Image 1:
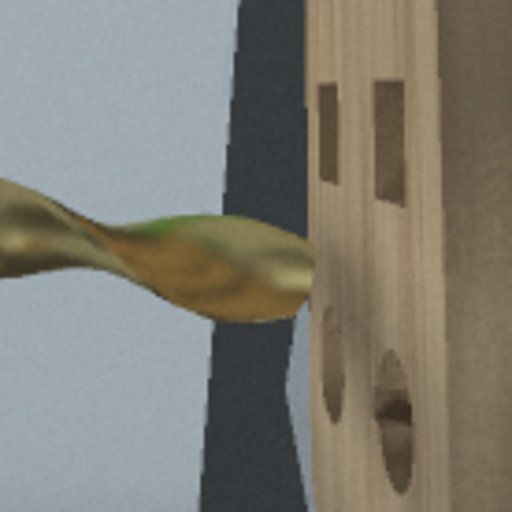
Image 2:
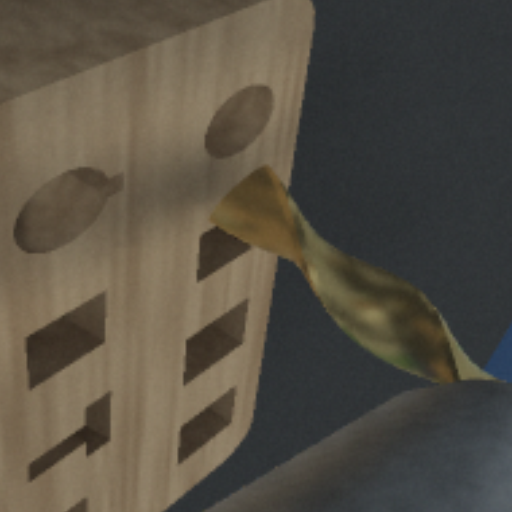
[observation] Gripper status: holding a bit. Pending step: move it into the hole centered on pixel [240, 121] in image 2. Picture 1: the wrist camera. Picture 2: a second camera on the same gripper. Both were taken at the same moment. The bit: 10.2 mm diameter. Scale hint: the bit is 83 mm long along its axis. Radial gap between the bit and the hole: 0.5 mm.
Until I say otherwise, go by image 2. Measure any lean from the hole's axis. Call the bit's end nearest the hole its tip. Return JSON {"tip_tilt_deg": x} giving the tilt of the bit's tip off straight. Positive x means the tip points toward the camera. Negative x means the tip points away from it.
{"tip_tilt_deg": 3}

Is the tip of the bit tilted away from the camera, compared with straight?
No

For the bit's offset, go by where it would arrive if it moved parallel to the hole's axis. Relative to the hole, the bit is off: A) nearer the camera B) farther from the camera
B

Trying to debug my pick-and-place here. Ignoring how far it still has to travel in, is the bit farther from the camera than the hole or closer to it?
Farther

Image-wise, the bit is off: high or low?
Low

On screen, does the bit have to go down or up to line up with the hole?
Up

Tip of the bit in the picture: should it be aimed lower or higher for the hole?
lower

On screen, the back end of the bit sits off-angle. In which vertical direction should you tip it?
Up
